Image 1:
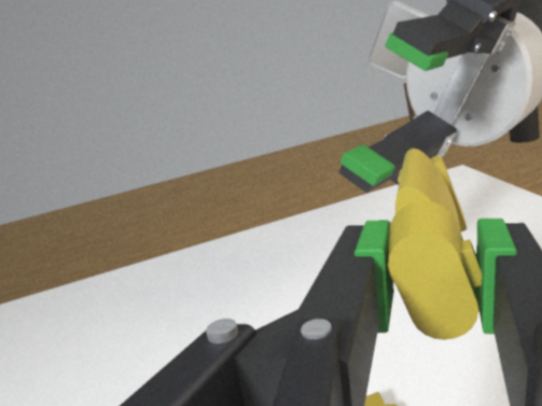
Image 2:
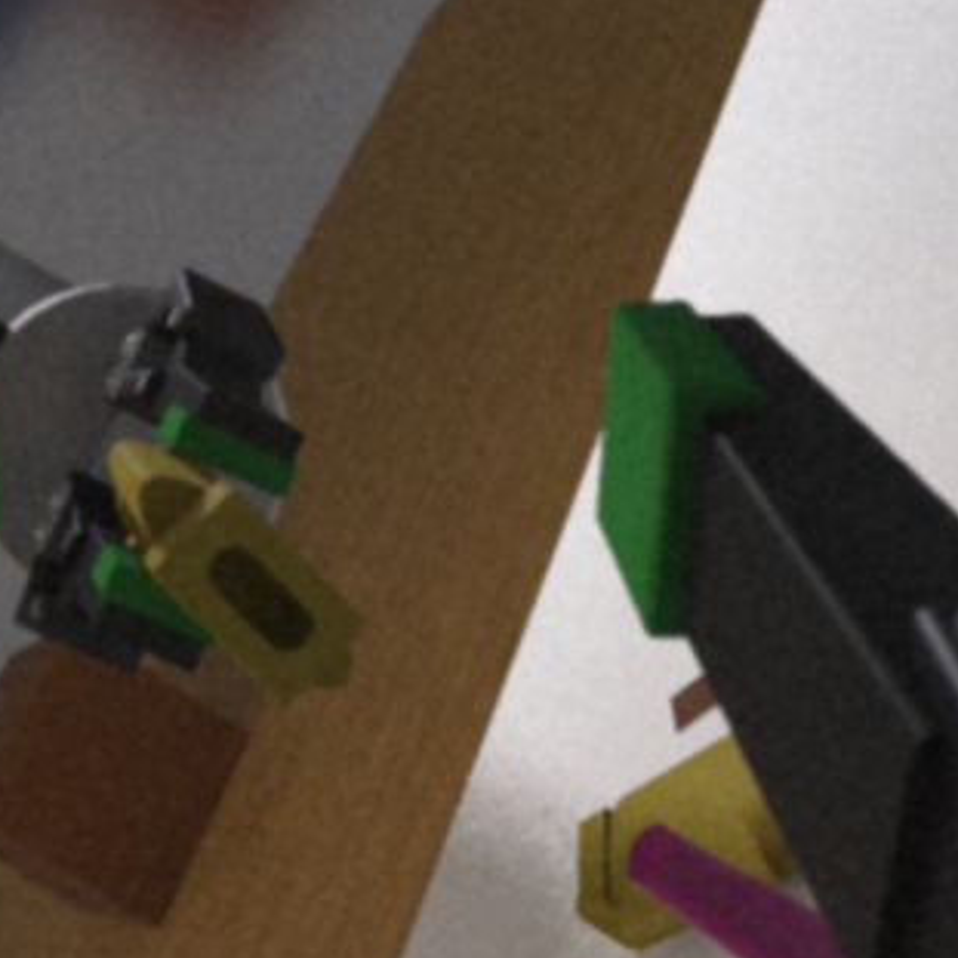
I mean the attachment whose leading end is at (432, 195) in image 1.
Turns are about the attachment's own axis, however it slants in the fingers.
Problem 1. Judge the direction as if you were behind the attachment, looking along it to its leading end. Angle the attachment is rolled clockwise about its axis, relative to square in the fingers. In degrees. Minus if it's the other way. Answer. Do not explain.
-20

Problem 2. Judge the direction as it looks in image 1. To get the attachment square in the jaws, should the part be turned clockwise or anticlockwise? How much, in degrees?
20° clockwise

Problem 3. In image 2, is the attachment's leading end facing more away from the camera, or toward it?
toward

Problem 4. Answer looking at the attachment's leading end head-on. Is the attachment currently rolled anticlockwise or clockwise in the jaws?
clockwise

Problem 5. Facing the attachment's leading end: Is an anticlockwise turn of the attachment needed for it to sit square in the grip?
yes
